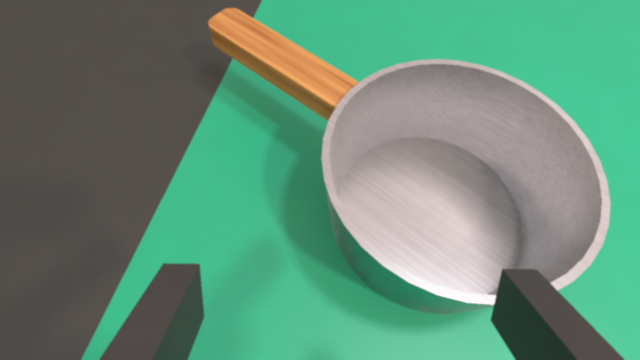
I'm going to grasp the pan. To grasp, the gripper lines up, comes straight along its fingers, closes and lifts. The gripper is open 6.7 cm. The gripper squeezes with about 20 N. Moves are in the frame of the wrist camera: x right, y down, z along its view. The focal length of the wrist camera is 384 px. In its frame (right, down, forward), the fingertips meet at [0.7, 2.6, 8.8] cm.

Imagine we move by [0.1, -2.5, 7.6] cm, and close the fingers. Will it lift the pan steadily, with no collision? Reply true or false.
false

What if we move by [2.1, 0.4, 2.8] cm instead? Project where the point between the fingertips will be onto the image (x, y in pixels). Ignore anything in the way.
[412, 277]

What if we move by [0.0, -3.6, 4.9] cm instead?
[339, 151]

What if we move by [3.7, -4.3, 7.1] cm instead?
[425, 137]

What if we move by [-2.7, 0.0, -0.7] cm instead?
[222, 302]

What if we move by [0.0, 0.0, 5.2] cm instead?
[339, 250]

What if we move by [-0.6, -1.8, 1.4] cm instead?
[322, 207]

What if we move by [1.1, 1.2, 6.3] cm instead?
[364, 276]

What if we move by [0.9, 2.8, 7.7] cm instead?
[357, 304]
